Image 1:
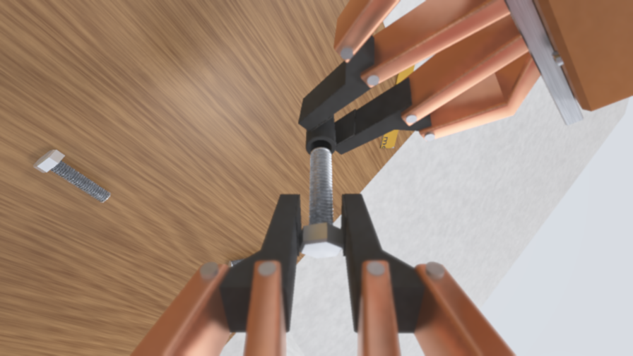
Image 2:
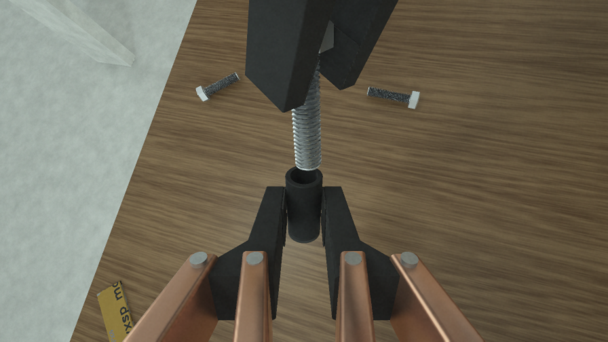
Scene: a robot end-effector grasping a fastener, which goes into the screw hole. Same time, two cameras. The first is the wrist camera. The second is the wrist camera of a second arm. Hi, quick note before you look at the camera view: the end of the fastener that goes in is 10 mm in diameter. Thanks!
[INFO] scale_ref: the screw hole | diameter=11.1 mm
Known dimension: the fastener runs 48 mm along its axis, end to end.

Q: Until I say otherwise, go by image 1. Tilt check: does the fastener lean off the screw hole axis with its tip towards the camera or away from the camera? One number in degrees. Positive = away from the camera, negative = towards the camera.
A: -4
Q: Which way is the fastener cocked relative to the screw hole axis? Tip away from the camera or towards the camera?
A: towards
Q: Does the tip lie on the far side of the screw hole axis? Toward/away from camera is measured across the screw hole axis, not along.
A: no
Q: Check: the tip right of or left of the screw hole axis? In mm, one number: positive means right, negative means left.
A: 0.0
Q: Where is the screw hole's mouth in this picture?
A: (320, 148)
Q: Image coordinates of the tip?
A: (320, 154)
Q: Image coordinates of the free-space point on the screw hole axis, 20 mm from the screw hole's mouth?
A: (321, 179)
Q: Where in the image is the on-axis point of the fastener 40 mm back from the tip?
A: (321, 231)
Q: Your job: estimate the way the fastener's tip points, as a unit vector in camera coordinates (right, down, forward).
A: [0.00, -0.80, 0.60]
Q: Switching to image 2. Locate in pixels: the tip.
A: (308, 164)
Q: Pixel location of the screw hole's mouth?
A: (303, 175)
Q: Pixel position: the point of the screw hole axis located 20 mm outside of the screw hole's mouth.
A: (303, 130)
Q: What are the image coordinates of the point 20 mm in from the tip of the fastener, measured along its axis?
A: (306, 114)
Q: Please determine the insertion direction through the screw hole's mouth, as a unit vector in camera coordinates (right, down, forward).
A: [0.00, 0.80, 0.60]
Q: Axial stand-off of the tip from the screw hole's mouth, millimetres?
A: 6.7 mm
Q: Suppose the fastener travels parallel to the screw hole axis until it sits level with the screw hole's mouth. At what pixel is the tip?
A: (308, 177)
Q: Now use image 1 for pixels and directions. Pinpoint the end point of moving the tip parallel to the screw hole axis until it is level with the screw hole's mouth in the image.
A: (320, 144)
